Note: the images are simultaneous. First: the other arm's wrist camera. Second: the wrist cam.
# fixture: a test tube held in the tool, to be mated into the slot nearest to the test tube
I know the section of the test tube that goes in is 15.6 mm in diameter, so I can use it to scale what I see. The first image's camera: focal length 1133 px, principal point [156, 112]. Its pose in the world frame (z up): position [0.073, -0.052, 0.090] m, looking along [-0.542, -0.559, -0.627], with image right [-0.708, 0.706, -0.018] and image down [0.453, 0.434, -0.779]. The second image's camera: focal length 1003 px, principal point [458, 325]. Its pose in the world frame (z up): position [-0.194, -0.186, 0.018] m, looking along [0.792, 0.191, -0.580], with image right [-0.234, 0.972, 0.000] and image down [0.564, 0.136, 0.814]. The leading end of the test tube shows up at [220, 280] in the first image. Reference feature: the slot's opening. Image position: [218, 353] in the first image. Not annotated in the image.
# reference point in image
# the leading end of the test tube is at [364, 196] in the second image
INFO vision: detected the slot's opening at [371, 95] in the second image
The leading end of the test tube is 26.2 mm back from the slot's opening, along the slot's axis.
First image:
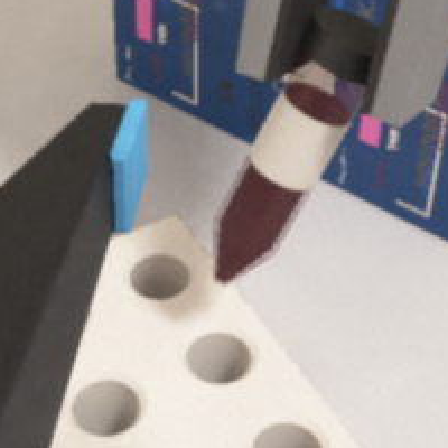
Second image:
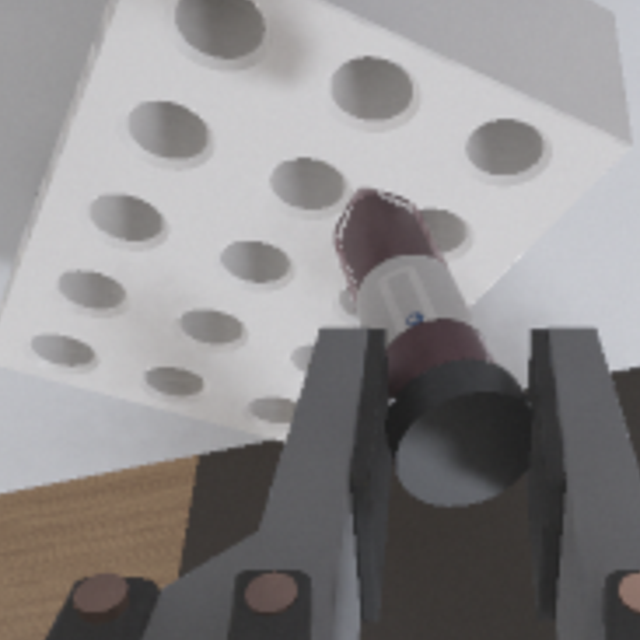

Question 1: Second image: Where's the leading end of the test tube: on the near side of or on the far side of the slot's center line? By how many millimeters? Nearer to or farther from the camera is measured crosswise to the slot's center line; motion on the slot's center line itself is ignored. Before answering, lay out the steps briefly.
The second image: tip at [364, 196], slot at [371, 95]
The first image: tip at [220, 280], slot at [218, 353]
Let g be the gap along the axis, d the offset away from the second image's camera, and s the offset to the right in the second image
s ≈ 0.0 mm
In the second image it looks 17.6 mm out along the axis: 0.67 g + 0.74 d = 17.6
In the first image it looks 16.4 mm out along the axis: 0.63 g - 0.63 d - 0.45 s = 16.4
Solving: g = 26.1 mm, d = 0.1 mm
=> 0.1 mm to the far side
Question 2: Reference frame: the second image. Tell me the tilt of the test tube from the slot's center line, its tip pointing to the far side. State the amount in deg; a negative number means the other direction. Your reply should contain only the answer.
21
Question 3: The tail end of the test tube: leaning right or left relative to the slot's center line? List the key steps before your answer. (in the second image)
Tip at [364, 196]
50 mm back along its center line: [432, 362]
If it were straight, that would be at [345, 444]
The difference has a component of 77.6 px right
At about 6.95 px/mm, that's 77.6 / 6.95 = 11.2 mm
Its tail end leans asin(11.2 / 50) = 13° that way, so its tip points left
=> Right
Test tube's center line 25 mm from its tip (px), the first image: [265, 197]
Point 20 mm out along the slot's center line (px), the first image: [220, 298]
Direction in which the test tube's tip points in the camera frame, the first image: [-0.37, 0.80, 0.48]
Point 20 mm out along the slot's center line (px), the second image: [365, 170]
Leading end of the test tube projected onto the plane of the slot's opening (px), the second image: [371, 96]
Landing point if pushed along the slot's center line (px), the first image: [218, 353]
